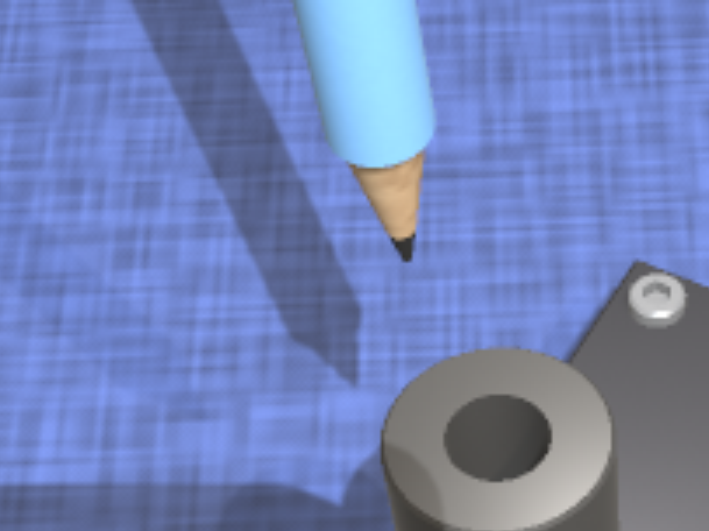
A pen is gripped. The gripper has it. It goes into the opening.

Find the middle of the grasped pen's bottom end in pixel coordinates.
(407, 257)
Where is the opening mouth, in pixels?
(497, 437)
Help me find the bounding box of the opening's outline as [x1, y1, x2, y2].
[444, 394, 551, 481]
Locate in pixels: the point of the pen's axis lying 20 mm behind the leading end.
(367, 62)
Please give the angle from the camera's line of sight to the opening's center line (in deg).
37.9 deg
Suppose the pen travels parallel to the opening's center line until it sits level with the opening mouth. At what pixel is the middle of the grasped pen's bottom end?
(422, 355)
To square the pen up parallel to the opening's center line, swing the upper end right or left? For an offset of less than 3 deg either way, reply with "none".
none
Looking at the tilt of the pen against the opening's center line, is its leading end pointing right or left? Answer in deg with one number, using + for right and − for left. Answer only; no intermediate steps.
1.7
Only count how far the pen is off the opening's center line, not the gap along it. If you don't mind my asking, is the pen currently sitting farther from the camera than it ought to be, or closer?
farther
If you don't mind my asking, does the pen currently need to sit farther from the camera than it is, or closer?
closer
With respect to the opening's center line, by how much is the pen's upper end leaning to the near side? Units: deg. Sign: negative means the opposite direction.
1.2
